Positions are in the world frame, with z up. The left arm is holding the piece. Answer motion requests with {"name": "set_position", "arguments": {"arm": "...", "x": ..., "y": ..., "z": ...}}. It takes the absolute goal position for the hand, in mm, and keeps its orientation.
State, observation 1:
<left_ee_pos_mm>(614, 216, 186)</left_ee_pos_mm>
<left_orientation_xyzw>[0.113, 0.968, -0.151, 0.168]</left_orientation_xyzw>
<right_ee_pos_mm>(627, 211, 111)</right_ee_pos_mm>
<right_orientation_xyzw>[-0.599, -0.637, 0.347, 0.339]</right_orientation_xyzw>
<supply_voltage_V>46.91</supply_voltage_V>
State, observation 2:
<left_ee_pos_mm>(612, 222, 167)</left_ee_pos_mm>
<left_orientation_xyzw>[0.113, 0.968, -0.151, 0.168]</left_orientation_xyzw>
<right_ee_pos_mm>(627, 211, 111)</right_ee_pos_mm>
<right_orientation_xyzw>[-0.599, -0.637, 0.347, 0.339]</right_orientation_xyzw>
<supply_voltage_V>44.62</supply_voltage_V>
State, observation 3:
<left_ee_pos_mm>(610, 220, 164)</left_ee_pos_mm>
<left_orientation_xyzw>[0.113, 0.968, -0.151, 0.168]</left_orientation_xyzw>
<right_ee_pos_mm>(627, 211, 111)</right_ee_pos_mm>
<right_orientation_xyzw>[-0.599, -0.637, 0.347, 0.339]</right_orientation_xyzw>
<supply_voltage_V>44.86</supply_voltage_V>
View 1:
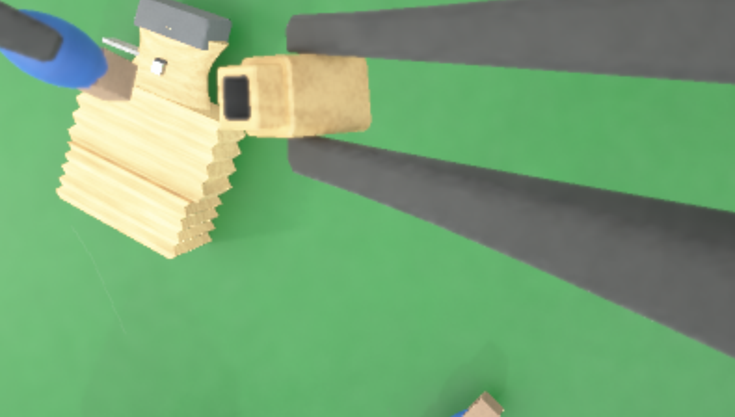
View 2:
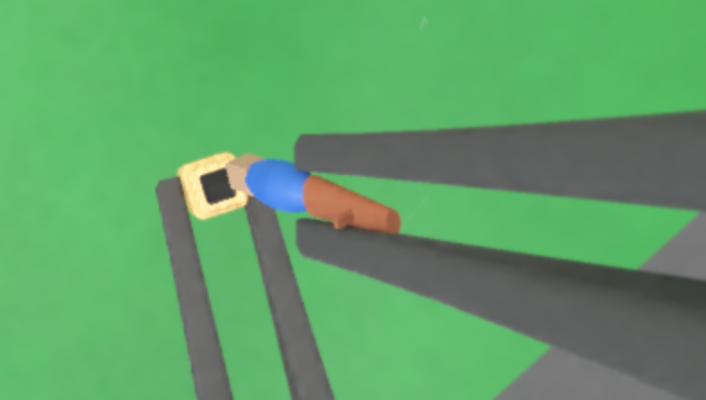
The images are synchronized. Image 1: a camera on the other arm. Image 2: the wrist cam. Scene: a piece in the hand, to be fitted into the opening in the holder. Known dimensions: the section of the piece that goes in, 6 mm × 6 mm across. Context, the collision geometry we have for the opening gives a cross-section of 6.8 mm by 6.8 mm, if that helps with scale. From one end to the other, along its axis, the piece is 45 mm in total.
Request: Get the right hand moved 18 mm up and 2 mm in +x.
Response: {"name": "set_position", "arguments": {"arm": "right", "x": 629, "y": 211, "z": 129}}
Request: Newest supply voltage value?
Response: 44.86 V
